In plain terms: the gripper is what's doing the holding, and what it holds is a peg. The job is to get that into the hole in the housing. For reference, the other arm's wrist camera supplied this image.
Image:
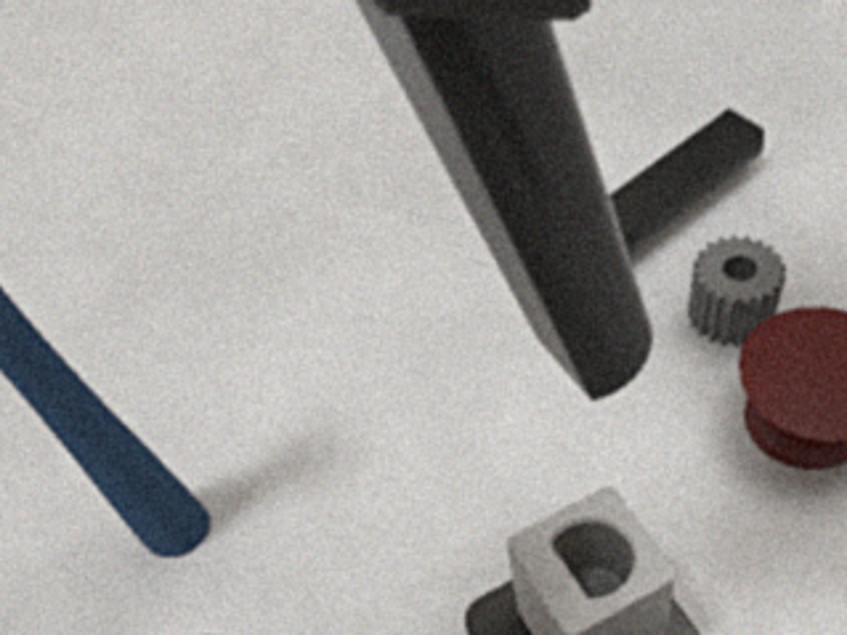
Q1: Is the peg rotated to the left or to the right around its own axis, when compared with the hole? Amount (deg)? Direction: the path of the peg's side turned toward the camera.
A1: 1.6 degrees right
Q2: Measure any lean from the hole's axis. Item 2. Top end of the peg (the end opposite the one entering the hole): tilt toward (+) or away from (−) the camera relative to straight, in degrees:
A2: 5.7°
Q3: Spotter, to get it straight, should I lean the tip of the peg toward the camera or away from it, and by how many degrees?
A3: Toward the camera, 5.7°
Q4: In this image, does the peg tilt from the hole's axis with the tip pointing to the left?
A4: No
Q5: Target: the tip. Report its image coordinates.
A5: (591, 347)
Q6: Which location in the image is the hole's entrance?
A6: (590, 557)
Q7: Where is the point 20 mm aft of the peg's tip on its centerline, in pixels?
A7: (548, 251)
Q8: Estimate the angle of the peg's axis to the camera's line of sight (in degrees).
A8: 39.9
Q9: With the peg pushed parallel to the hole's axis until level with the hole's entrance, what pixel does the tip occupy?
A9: (592, 551)
